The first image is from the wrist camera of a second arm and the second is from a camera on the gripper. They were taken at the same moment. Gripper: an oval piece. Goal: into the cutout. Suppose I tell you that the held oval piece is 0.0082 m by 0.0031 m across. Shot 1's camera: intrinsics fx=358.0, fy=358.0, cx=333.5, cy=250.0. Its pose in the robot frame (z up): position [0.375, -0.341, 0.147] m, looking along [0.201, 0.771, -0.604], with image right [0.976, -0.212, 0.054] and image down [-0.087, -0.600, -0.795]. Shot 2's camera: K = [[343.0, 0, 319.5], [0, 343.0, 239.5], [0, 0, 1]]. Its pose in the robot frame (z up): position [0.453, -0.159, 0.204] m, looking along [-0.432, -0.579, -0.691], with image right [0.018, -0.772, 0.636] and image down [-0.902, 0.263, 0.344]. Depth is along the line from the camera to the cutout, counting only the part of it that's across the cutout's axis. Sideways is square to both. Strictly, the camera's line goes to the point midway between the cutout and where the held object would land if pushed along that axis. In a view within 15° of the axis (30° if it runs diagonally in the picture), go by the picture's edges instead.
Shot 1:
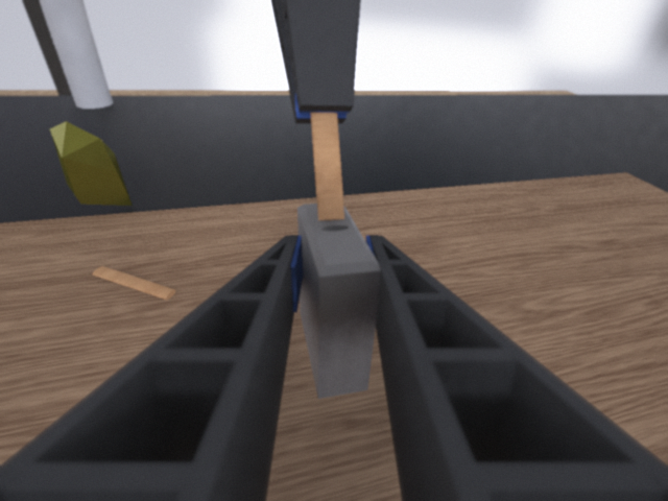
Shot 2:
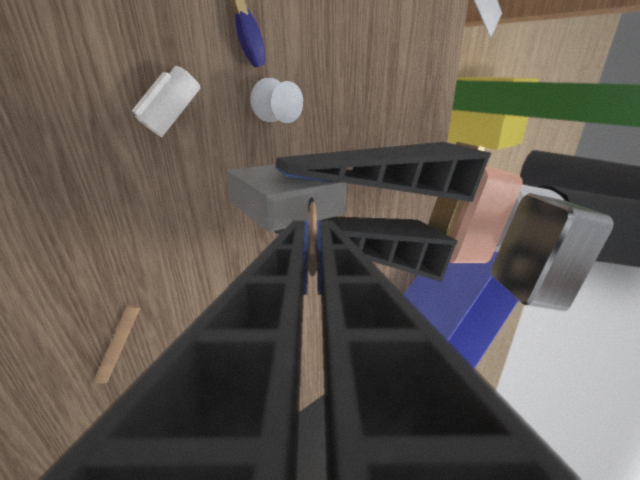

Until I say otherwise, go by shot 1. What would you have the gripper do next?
Swing the oval piece's back end 6° to the right and 32° toward the viewer, pivoting on its tip. Move the oval piece 1 mm to the right and 1 mm toward the viewer. Then guide it straight in.
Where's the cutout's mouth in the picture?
[335, 228]
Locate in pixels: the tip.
[331, 219]
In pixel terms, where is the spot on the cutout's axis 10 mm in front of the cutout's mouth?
[336, 198]
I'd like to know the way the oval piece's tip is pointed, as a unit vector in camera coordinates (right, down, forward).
[0.07, 1.00, -0.01]
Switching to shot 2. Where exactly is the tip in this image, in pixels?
[312, 210]
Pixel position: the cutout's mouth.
[311, 206]
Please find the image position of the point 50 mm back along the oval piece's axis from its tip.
[312, 262]
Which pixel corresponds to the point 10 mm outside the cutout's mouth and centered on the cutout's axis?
[323, 212]
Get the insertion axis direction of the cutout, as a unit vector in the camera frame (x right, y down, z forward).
[-0.55, -0.37, 0.75]
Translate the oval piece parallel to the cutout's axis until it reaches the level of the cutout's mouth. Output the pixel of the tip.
[309, 208]
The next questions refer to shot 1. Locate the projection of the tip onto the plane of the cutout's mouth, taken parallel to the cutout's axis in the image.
[331, 227]
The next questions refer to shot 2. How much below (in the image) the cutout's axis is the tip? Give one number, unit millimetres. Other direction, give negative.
1
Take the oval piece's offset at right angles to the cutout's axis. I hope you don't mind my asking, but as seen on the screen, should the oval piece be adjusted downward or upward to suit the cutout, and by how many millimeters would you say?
Upward, 1 mm
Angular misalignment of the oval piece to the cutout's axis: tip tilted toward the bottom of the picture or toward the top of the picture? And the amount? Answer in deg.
up, 17°
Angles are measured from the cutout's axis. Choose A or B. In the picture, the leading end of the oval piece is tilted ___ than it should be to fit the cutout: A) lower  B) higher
B
